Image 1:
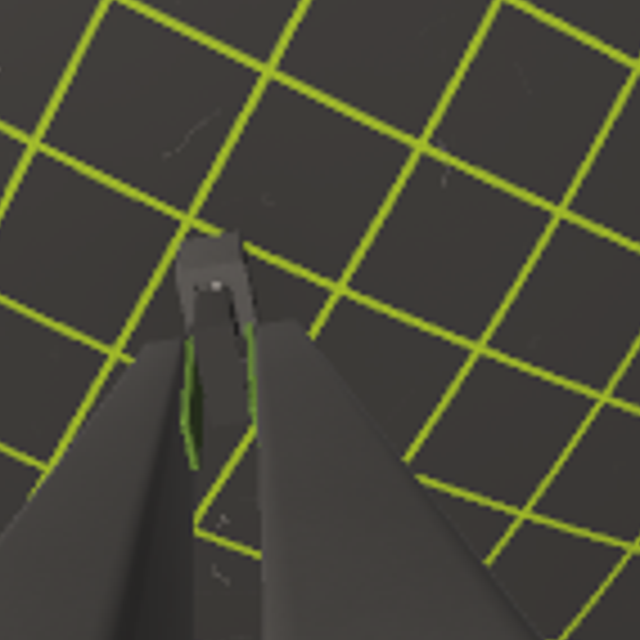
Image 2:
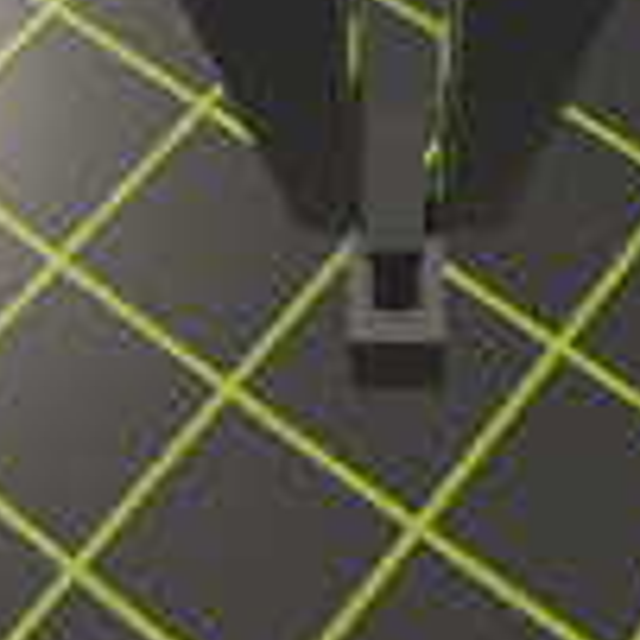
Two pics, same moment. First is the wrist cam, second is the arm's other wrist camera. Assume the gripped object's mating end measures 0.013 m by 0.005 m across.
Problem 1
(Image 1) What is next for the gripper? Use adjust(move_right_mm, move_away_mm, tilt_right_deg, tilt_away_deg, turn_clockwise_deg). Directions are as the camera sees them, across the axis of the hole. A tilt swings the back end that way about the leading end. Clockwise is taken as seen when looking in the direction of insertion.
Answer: adjust(0.0, 0.0, 0, 0, 0)
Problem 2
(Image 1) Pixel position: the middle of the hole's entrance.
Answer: [221, 322]
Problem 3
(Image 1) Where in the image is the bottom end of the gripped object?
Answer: [221, 329]
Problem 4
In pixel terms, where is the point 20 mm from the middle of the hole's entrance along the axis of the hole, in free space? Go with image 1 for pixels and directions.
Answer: [221, 387]
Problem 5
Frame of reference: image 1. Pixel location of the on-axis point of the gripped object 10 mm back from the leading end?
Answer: [221, 360]
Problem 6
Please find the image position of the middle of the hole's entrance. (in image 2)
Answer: [395, 263]
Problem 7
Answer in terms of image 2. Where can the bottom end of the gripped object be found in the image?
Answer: [395, 253]
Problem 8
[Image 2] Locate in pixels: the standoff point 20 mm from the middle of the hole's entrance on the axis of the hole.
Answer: [394, 166]
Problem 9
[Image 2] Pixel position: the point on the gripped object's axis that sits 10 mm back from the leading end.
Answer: [395, 206]
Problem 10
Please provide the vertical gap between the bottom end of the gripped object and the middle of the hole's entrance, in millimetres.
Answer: 2 mm
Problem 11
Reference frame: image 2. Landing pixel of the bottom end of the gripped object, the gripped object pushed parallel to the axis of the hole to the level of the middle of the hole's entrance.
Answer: [395, 263]
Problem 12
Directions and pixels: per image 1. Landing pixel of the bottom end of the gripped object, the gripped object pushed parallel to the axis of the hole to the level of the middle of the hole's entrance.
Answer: [220, 322]
